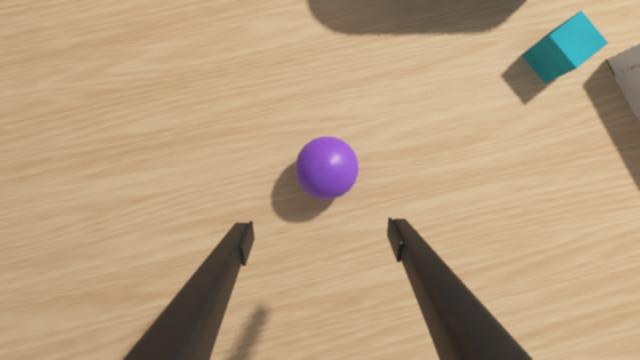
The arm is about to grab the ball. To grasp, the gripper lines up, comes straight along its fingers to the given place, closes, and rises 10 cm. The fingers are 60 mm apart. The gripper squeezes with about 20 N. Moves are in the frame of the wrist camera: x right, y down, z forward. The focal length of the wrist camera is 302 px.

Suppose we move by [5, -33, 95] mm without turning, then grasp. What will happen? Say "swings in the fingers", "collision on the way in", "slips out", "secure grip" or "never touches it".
secure grip
